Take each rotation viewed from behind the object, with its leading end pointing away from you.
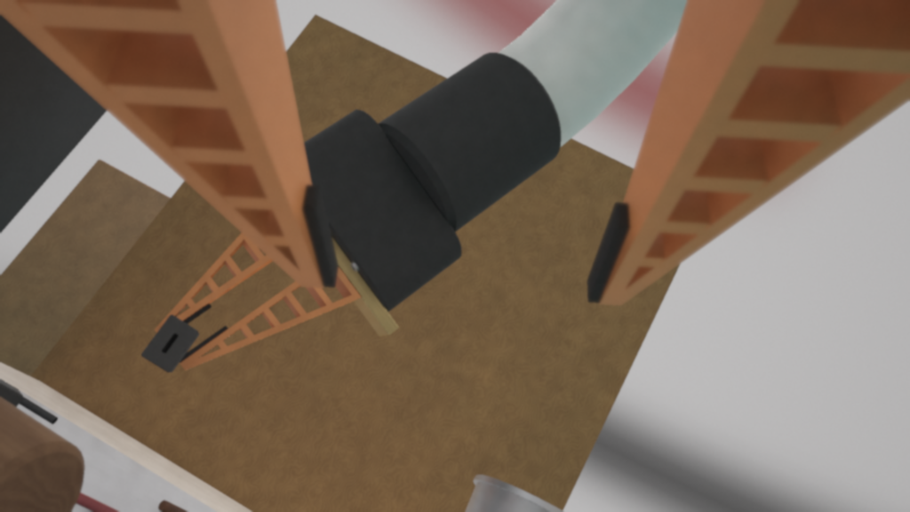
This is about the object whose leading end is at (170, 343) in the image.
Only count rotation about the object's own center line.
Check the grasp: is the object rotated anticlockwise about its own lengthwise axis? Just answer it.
no
